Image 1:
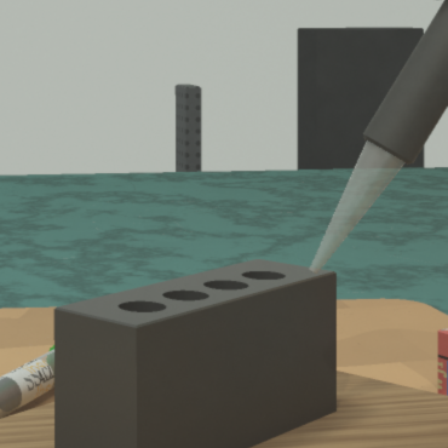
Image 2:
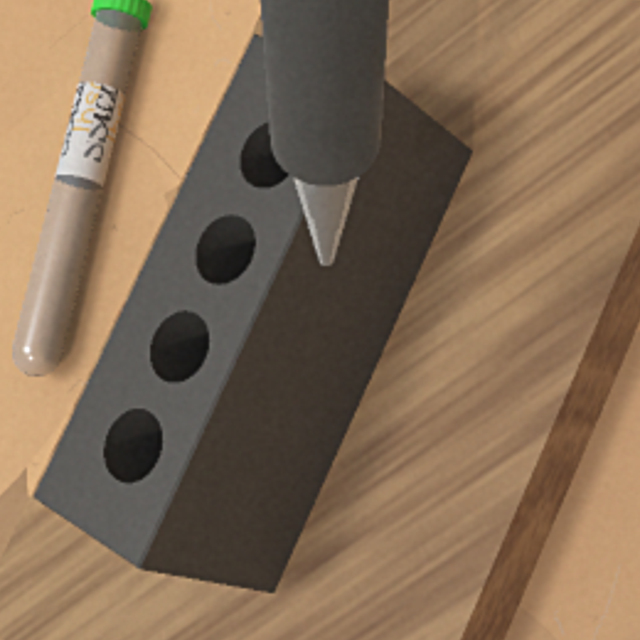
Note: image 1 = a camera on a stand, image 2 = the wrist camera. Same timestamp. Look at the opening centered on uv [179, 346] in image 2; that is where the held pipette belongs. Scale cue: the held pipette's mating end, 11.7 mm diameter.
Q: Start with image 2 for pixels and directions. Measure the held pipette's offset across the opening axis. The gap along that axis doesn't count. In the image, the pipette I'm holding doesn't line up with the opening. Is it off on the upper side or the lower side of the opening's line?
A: upper
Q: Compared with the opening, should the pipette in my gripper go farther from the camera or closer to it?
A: It should go farther from the camera.
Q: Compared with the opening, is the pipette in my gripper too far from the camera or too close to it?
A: It's too close to the camera.
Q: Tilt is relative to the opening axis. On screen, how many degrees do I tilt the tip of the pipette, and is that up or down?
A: 19°, up
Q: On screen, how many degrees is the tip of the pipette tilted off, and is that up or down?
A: 19°, down
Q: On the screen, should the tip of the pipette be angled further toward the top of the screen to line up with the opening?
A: Yes
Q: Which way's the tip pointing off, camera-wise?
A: Away from the camera.
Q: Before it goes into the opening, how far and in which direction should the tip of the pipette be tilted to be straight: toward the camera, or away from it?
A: 24° toward the camera
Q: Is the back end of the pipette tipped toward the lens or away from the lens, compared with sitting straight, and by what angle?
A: Toward the lens, 24°
